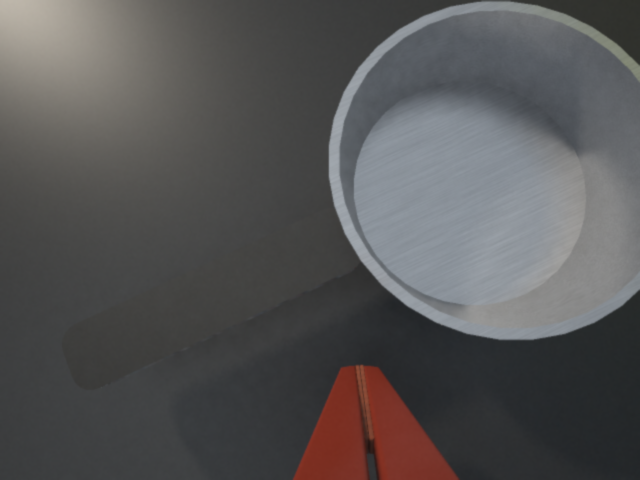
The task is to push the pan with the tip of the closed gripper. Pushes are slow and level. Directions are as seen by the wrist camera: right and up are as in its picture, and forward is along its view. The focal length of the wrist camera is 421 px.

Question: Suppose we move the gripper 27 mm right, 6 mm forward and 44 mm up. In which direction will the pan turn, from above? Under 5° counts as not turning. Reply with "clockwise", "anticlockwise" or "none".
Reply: none

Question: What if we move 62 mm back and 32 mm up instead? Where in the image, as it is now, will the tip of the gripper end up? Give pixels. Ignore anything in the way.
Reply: (391, 304)

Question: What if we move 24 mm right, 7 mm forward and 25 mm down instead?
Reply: (427, 436)
